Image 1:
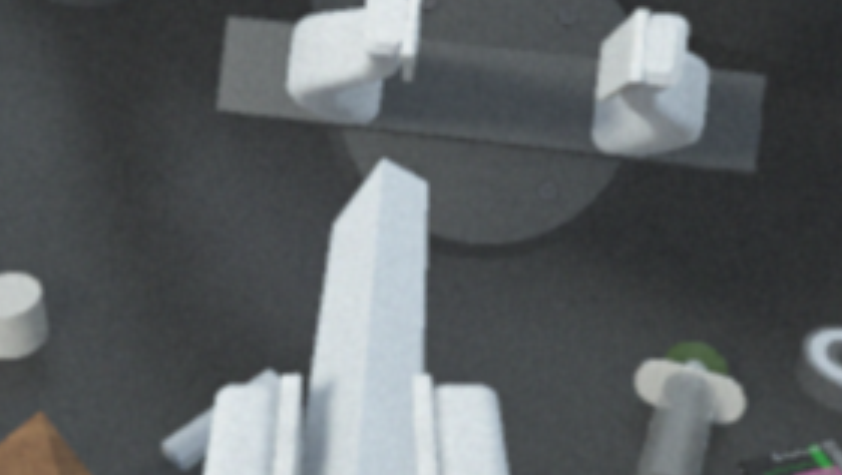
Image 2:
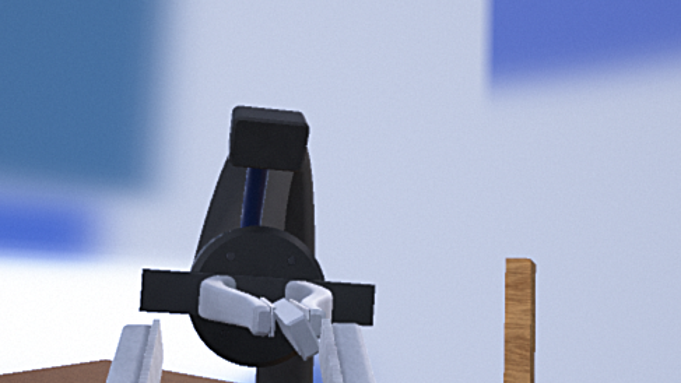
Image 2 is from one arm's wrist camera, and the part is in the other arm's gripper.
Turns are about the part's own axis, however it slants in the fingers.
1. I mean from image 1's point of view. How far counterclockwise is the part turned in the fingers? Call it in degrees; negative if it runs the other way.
-31.5
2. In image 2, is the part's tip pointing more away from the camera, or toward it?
toward
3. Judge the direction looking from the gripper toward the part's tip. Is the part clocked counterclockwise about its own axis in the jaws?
no
